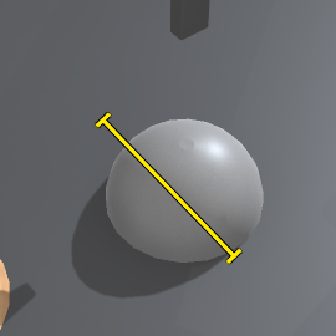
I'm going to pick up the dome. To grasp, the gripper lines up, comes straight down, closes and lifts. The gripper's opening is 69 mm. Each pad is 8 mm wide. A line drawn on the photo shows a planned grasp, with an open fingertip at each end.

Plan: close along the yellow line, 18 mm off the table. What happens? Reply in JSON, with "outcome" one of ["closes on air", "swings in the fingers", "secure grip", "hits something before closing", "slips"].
{"outcome": "slips"}
